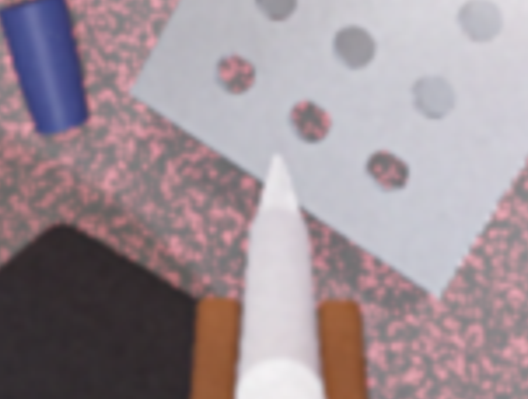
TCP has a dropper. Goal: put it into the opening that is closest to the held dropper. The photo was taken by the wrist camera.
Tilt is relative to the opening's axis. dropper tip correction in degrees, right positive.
15
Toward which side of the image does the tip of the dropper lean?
Left
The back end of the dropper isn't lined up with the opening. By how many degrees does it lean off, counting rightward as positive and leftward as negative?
+15°
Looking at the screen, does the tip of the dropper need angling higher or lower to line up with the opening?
Higher
